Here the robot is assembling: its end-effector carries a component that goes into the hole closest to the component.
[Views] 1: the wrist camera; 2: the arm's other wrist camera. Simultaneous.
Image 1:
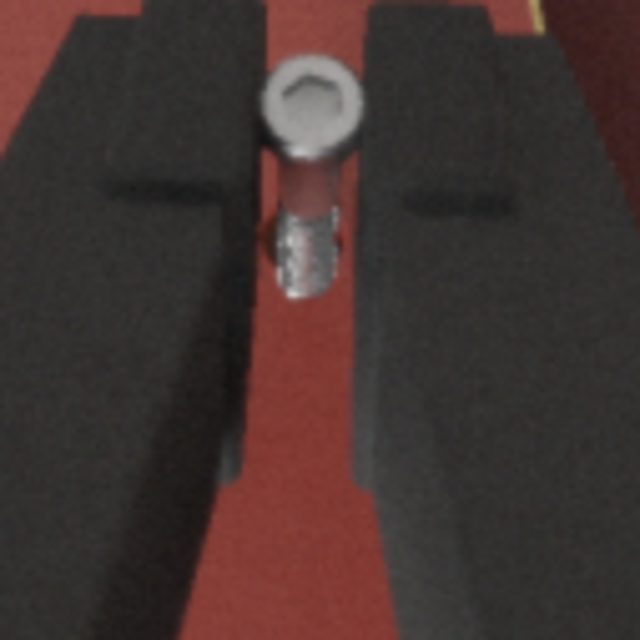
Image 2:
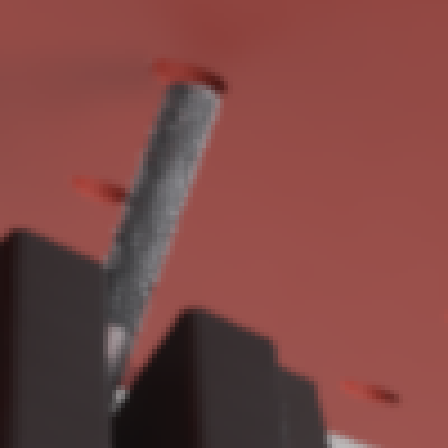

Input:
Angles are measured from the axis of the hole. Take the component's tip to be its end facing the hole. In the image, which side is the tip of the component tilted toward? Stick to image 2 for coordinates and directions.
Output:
Right
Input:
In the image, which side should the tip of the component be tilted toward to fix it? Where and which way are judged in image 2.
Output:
Left
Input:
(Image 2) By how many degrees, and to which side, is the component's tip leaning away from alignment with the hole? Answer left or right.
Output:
2 degrees, right
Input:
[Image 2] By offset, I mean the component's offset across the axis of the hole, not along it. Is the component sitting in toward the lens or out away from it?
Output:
in
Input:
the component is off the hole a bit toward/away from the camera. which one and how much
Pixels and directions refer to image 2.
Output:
toward, 2.3 mm
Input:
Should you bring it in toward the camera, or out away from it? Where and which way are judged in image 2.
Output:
Out away from it
